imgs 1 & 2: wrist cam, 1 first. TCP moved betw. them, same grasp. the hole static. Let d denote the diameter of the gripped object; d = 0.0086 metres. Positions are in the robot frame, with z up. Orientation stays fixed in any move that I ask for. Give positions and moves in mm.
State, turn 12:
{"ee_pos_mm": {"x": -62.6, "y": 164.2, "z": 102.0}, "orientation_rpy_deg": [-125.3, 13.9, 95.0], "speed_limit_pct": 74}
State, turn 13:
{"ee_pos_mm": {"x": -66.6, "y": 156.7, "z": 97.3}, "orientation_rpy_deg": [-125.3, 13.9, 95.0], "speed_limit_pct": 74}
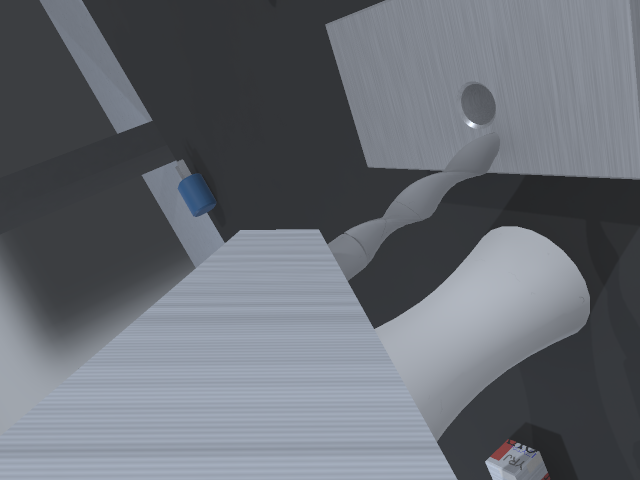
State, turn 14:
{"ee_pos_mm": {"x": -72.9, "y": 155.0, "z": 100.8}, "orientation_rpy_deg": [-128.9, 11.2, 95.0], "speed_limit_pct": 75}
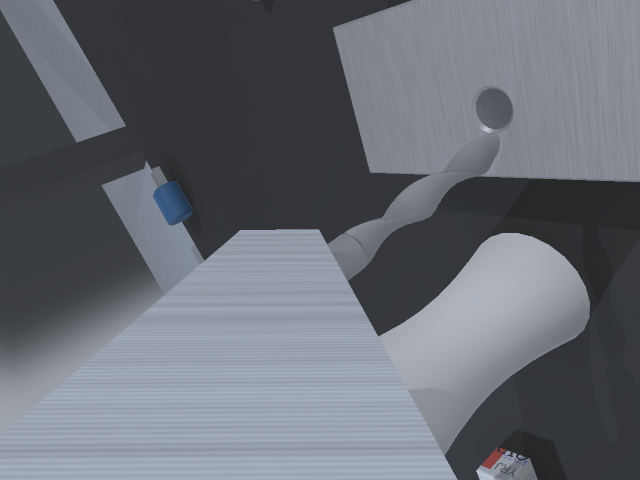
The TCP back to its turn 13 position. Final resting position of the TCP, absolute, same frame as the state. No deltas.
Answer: {"x": -66.6, "y": 156.7, "z": 97.3}
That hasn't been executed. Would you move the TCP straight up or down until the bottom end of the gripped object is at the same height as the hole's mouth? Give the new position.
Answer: {"x": -72.9, "y": 155.0, "z": 92.9}
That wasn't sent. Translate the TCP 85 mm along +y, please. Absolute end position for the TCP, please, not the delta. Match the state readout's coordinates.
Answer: {"x": -72.9, "y": 240.0, "z": 100.8}
